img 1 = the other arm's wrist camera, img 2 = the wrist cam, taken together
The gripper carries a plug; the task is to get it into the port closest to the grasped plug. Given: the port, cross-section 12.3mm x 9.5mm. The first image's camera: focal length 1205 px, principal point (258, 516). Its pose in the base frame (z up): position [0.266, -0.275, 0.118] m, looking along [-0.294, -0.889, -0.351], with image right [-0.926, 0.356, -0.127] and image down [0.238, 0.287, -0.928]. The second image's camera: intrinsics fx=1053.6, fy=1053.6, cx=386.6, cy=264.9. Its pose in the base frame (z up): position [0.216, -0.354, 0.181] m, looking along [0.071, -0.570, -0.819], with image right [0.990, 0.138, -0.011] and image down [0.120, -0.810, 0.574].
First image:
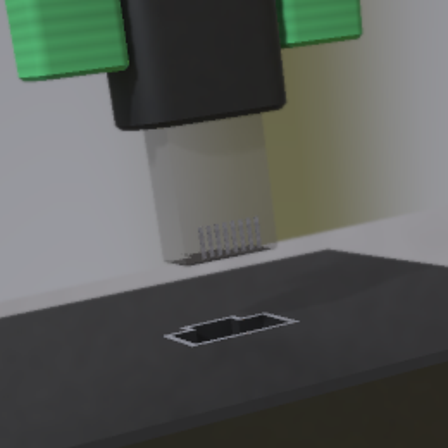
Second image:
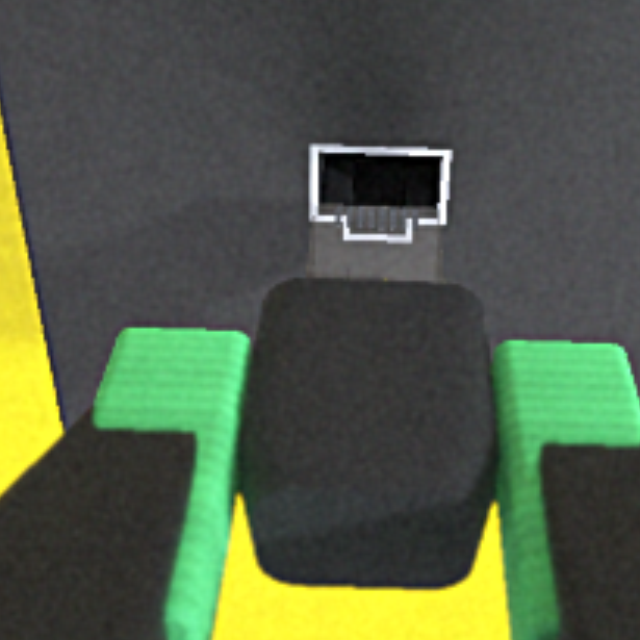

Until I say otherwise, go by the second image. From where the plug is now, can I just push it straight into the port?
Yes. It's lined up and straight, so push it straight in.
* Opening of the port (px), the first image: (230, 329)
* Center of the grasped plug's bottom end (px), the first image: (220, 255)
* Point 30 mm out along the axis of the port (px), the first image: (193, 58)
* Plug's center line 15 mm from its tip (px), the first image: (201, 119)
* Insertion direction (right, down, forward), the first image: [0.13, 0.93, 0.35]
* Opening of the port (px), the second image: (379, 185)
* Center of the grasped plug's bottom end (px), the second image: (376, 234)
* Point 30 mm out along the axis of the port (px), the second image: (372, 384)
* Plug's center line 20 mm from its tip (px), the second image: (371, 374)
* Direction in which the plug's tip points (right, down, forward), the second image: [0.01, -0.57, 0.82]
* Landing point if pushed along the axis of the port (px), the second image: (377, 187)
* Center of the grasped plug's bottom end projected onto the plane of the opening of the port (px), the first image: (230, 328)
